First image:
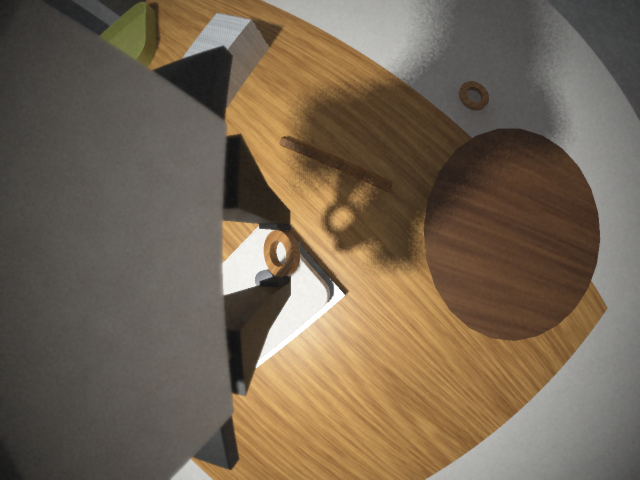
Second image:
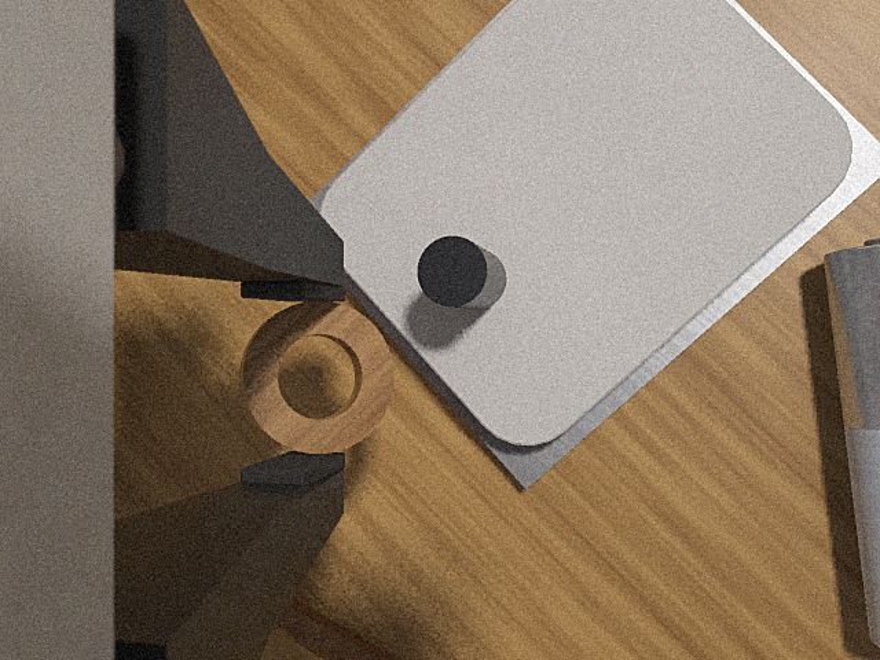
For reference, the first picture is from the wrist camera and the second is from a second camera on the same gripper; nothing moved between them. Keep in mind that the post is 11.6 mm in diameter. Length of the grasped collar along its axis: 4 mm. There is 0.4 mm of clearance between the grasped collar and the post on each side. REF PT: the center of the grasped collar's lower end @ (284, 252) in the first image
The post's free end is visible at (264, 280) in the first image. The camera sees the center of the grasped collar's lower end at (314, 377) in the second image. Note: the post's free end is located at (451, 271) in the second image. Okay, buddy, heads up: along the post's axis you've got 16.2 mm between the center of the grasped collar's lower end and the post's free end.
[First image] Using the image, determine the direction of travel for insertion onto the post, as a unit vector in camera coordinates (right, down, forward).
[0.21, 0.00, 0.98]
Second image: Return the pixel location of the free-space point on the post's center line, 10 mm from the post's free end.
(439, 267)
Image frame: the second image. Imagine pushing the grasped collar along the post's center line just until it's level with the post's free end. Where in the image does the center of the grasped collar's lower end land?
(346, 372)
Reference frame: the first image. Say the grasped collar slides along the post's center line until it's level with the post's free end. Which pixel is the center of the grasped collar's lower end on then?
(294, 251)
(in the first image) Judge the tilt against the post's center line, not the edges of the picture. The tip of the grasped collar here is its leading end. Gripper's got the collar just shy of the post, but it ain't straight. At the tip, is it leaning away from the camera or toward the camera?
Toward
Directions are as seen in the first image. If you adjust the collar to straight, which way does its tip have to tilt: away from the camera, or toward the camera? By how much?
Away from the camera, 30.7 degrees
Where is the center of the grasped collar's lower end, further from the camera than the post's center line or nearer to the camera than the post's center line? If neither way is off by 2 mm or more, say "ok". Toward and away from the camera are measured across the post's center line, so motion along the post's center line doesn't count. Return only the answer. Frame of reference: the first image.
nearer
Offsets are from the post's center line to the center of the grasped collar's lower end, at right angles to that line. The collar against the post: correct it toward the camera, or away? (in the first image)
away
